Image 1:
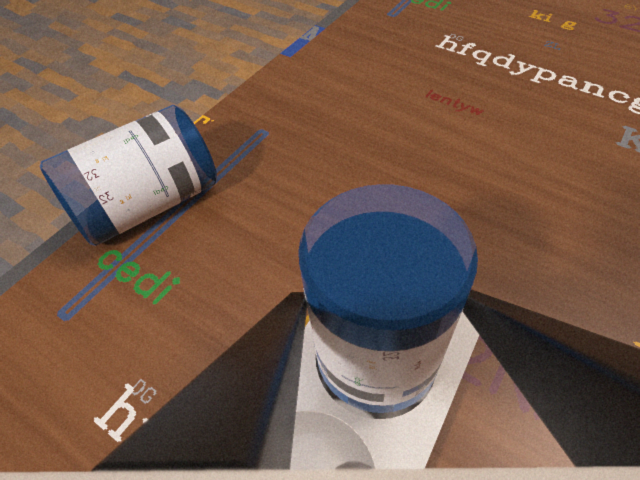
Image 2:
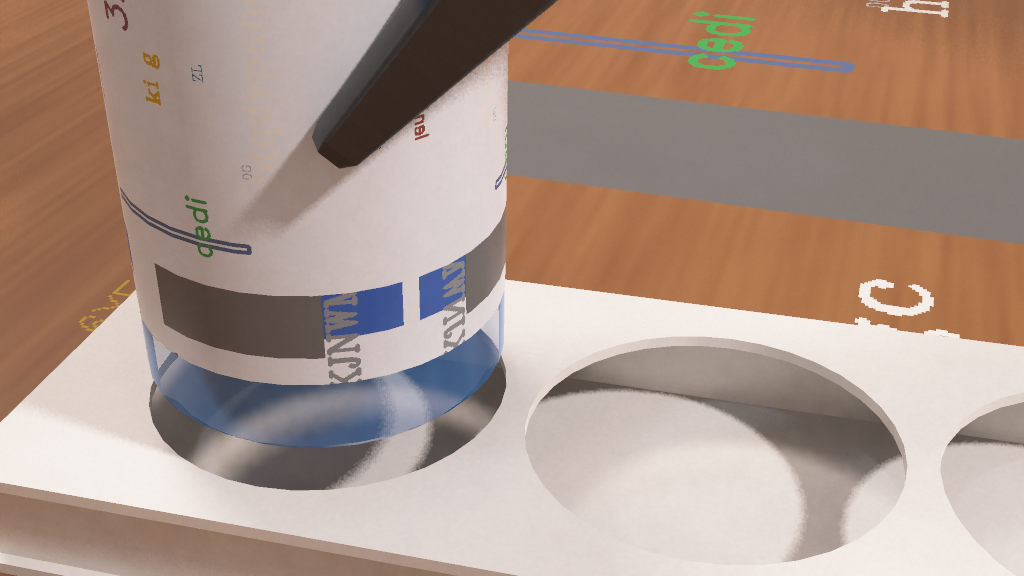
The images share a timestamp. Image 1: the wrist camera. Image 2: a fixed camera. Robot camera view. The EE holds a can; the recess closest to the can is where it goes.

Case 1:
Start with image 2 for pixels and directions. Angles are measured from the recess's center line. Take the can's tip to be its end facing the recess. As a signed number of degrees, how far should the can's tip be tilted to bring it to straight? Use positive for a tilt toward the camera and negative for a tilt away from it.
+2°
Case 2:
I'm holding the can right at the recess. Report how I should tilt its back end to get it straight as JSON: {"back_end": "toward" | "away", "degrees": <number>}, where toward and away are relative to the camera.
{"back_end": "away", "degrees": 2}
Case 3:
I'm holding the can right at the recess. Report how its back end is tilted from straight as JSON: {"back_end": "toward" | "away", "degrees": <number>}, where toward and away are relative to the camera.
{"back_end": "toward", "degrees": 2}
